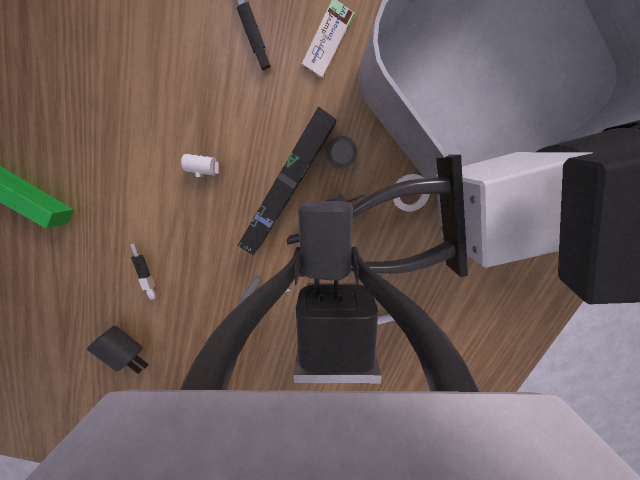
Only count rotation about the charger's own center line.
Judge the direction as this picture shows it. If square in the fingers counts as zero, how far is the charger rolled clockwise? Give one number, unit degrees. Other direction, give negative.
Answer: 13
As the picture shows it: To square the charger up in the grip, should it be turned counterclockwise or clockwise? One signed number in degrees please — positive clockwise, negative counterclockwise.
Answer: -13
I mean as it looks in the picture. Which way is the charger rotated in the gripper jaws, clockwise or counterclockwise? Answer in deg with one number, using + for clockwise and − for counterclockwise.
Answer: 13
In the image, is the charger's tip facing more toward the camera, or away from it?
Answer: away
